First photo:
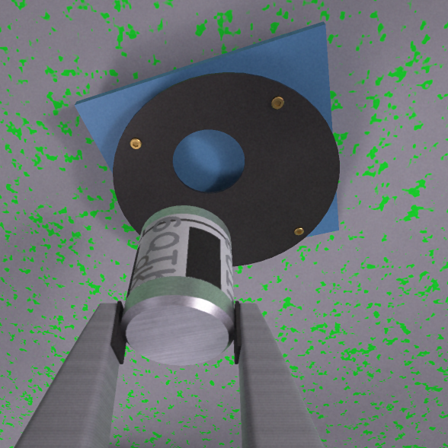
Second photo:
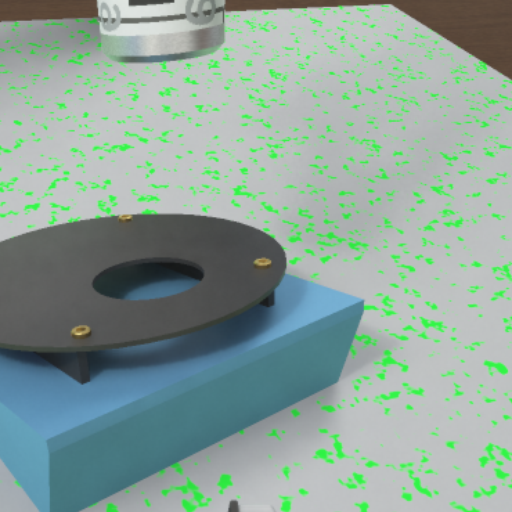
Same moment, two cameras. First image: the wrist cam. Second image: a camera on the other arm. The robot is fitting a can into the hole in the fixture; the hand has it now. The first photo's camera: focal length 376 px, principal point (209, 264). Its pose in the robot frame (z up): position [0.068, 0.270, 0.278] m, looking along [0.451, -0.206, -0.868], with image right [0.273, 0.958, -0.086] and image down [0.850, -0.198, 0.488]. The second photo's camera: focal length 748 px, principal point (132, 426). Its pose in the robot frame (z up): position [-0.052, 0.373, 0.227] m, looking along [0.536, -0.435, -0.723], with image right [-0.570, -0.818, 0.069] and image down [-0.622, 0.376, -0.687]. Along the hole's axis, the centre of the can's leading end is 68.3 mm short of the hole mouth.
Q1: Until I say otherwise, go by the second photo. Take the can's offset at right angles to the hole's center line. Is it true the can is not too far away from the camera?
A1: Yes
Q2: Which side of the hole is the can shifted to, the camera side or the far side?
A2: The camera side, 5 mm.
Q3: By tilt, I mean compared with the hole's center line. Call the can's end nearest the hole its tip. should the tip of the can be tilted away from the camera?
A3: no
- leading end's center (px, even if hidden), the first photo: (186, 239)
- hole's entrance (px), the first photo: (208, 163)
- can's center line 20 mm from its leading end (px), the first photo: (182, 276)
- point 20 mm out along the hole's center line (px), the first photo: (208, 185)
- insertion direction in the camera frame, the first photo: [0.00, -0.72, 0.69]
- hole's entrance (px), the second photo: (148, 277)
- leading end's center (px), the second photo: (163, 53)
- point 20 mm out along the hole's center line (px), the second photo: (142, 219)
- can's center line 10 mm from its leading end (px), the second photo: (161, 13)
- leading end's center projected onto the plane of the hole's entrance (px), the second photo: (180, 279)
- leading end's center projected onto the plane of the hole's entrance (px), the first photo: (191, 150)
